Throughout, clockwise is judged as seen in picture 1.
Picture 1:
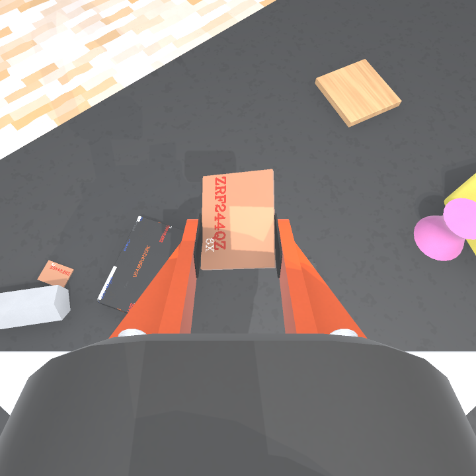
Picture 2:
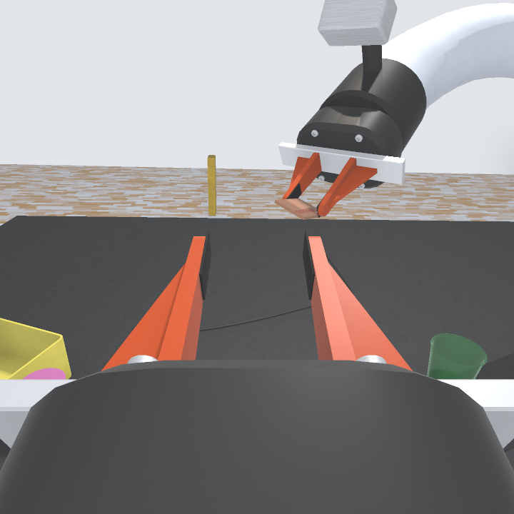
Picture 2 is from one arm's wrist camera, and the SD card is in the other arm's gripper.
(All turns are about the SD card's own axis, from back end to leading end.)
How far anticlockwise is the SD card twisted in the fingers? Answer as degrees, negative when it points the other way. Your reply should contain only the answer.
15

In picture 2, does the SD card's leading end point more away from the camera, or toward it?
toward
